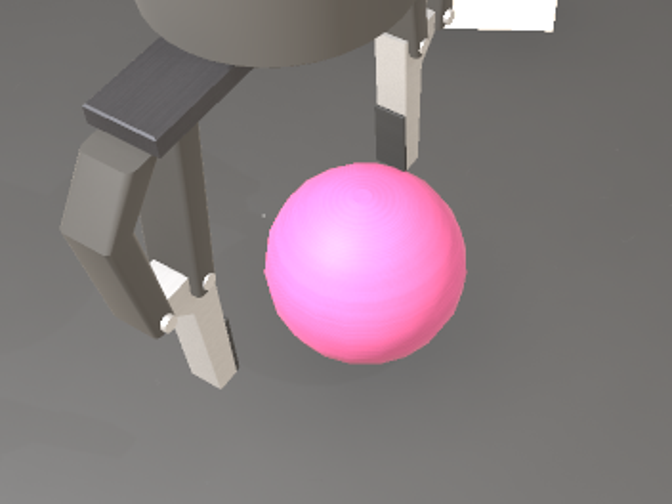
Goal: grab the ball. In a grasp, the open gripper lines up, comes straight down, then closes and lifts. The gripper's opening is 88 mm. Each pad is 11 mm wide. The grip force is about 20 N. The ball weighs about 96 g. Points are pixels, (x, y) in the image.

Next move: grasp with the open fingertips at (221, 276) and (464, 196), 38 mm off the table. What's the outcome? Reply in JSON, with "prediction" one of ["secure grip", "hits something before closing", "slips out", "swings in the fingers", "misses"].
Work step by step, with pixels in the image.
Way in: clear.
The fingers overlap it by 28 mm from their tips.
Width at the pads: 64 mm
Once gripped, the pads press on it about 15° from head-on.
Weight: about 96 g
Center of mass: (365, 263), 10 mm horizontally from the middle of where it's gripped
The pads can hold that.
Answer: {"prediction": "secure grip"}
